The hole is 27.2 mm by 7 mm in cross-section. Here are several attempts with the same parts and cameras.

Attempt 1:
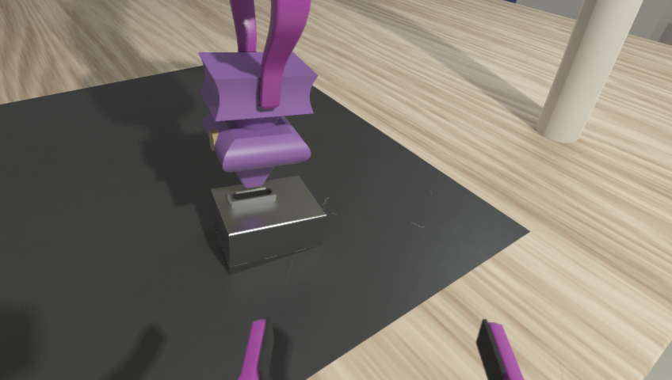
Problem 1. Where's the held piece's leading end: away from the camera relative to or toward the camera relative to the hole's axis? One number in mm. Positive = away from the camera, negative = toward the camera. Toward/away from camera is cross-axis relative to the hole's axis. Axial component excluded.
-2.6
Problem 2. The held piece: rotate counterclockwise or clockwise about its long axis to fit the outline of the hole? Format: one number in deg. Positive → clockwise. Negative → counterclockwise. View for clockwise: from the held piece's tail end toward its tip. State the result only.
0
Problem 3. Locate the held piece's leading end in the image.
(253, 185)

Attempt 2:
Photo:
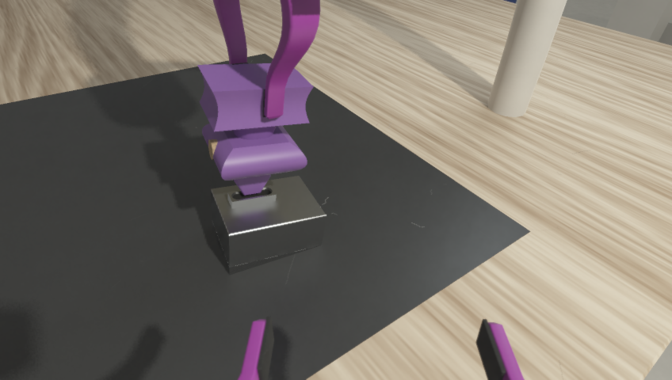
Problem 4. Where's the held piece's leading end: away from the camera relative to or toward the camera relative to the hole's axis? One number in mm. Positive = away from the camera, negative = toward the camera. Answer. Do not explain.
0.5
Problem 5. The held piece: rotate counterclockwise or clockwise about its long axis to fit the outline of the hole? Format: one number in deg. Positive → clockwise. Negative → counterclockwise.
0
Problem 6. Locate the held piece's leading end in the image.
(251, 192)

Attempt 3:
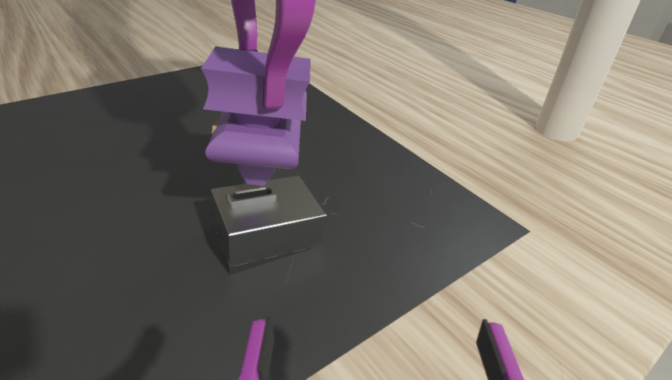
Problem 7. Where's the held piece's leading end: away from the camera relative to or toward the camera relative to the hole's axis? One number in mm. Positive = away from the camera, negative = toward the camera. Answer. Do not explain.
0.6
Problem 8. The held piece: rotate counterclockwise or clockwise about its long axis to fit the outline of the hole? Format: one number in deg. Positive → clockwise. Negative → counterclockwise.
-24
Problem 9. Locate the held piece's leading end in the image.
(255, 183)

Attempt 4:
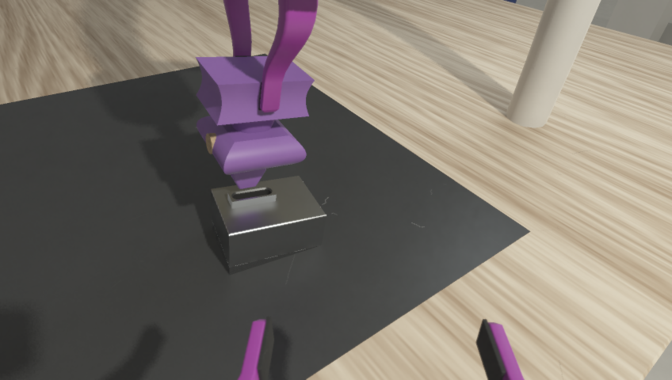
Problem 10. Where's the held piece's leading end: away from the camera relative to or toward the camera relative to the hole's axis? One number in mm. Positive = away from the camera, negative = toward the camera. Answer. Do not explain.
2.6
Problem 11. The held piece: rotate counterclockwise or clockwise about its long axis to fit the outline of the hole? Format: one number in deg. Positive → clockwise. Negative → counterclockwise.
5
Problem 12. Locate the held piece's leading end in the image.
(247, 186)

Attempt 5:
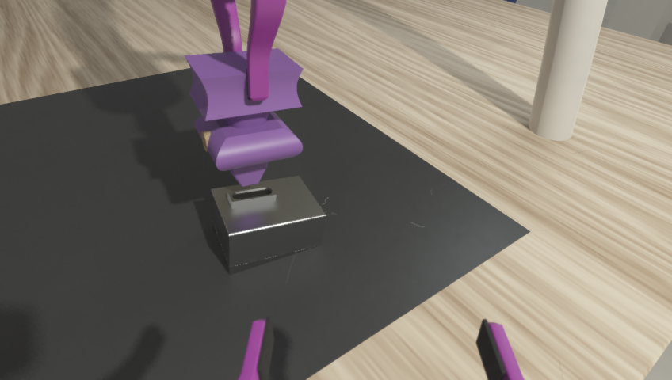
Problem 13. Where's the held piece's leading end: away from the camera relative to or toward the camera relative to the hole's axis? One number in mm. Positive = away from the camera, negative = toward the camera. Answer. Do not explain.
1.3
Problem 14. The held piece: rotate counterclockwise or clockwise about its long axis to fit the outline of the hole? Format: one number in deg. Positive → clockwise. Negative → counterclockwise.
2
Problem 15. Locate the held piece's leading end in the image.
(249, 183)

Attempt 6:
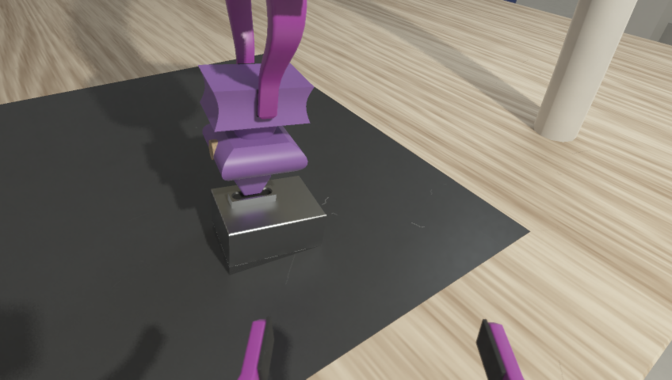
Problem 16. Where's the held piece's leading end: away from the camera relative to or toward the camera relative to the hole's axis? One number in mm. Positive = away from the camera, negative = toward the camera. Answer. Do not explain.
0.0
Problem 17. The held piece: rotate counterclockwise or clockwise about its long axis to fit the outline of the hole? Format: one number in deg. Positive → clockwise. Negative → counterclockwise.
0
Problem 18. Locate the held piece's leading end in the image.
(252, 192)

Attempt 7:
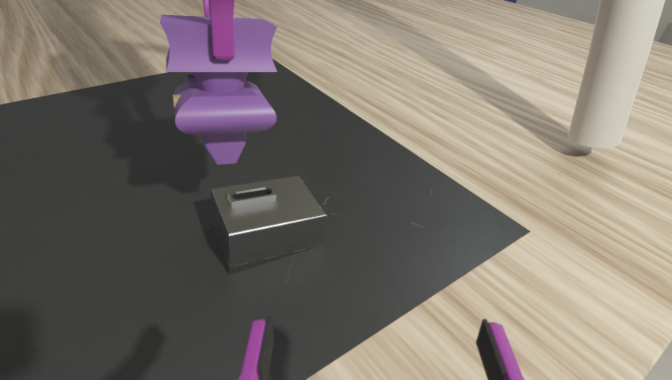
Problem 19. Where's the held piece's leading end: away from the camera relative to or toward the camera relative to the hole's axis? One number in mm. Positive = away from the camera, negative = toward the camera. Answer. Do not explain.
-4.8
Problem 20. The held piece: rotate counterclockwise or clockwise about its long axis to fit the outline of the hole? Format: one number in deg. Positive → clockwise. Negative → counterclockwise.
-7
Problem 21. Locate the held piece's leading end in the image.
(226, 163)
